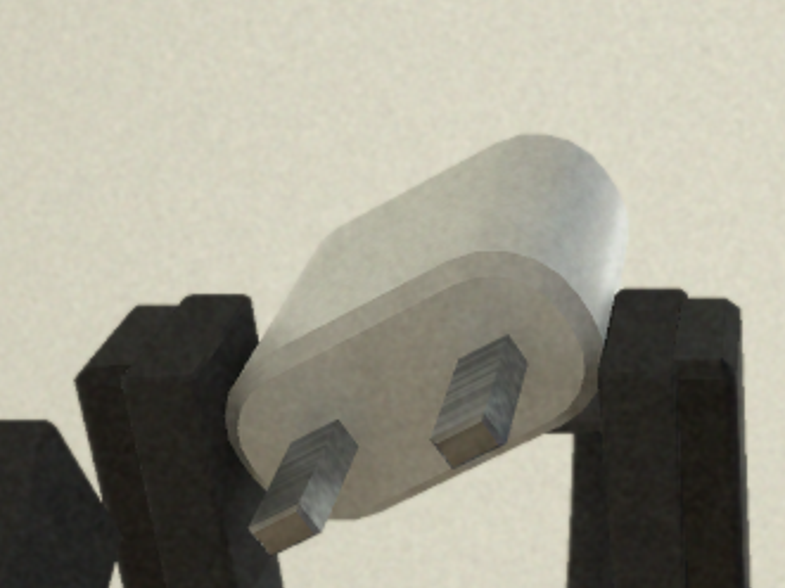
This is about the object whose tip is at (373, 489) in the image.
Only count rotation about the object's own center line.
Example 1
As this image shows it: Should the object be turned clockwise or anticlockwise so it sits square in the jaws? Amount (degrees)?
clockwise, 27°
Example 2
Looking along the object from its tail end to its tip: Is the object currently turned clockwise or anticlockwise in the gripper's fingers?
clockwise
